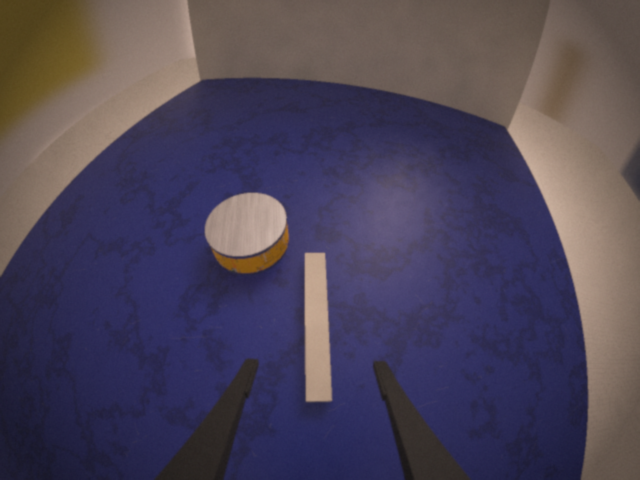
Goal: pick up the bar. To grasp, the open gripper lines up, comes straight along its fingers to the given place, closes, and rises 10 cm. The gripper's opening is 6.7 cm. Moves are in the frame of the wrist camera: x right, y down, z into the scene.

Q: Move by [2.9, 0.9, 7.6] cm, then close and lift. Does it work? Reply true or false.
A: false

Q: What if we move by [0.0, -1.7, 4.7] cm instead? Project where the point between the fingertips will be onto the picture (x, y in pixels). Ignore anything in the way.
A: [316, 314]

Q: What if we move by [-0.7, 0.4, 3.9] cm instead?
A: [306, 344]
